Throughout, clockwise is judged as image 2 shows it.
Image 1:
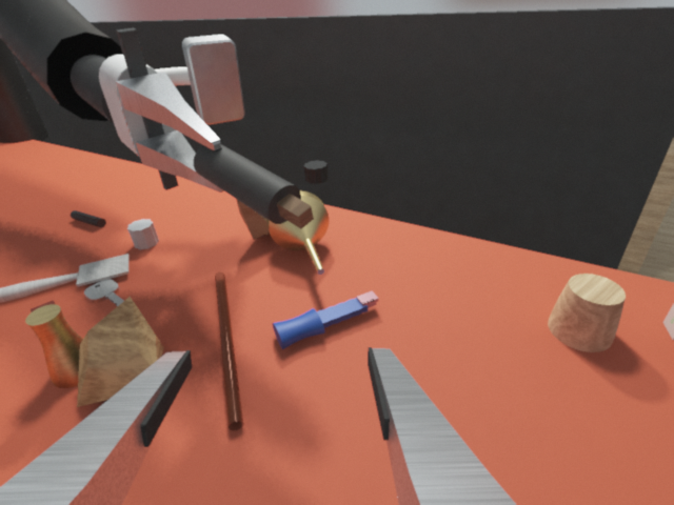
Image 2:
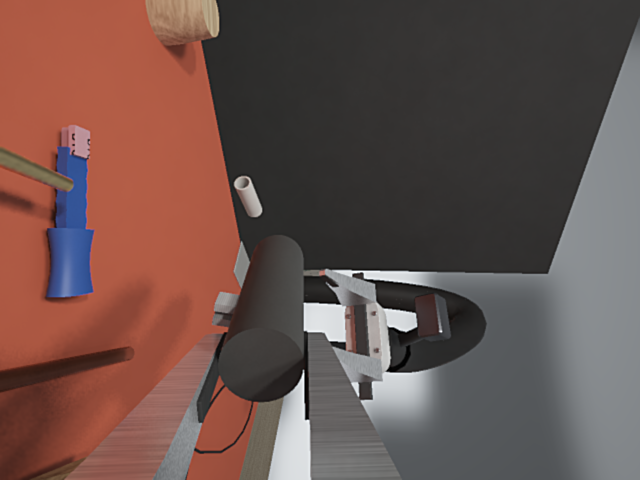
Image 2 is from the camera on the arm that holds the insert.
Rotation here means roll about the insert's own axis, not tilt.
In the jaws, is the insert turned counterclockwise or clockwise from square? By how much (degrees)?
clockwise, 12 degrees

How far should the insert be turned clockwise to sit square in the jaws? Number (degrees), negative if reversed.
-12

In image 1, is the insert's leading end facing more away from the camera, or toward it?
toward
